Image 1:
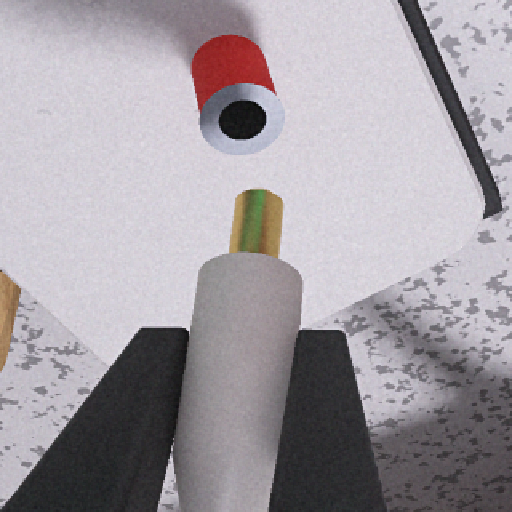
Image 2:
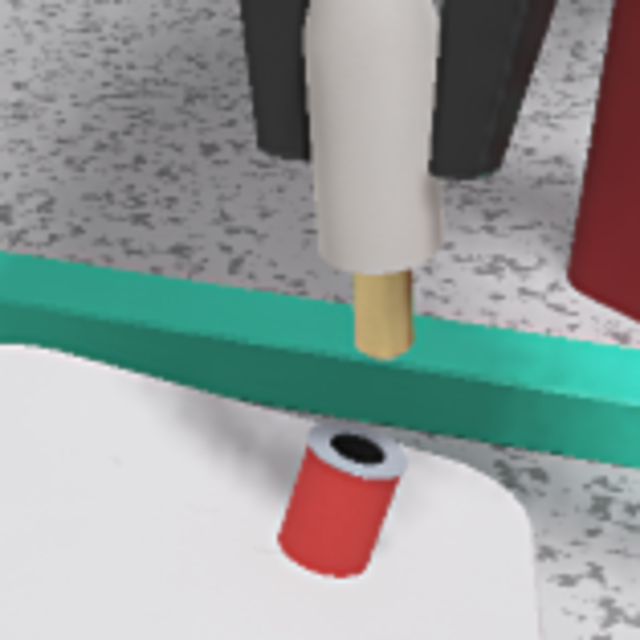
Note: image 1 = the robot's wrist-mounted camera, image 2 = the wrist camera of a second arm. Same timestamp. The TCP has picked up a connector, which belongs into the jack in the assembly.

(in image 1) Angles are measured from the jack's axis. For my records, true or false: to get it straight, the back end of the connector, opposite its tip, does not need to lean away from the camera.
True

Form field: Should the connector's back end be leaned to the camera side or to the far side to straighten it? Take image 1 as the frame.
The back end should be leaned 13° to the camera side.

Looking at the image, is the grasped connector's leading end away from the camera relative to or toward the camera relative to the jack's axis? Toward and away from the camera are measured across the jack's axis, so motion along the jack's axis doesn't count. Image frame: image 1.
Away

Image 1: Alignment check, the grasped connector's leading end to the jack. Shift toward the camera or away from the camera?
Toward

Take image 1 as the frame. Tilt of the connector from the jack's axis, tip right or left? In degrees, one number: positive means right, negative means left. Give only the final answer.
17
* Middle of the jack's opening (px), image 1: (242,120)
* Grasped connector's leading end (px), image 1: (260,198)
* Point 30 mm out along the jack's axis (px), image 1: (287,291)
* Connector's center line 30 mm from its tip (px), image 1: (232,449)
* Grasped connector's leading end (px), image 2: (385,347)
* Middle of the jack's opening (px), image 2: (357,449)
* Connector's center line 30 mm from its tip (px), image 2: (371,39)
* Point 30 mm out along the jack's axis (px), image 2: (457,163)
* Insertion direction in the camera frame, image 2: [-0.21, 0.81, 0.55]
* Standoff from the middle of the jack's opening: 12 mm
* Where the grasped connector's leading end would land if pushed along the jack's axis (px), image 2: (347,457)
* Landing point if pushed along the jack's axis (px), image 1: (244,136)

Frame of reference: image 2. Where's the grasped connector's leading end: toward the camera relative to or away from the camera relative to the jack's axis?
Toward

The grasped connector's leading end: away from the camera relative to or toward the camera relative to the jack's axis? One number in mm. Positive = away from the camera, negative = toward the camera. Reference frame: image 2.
-2

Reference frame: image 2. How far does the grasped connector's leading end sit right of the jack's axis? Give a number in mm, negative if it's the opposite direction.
-1

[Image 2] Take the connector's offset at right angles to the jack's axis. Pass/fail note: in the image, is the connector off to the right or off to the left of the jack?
Off to the left
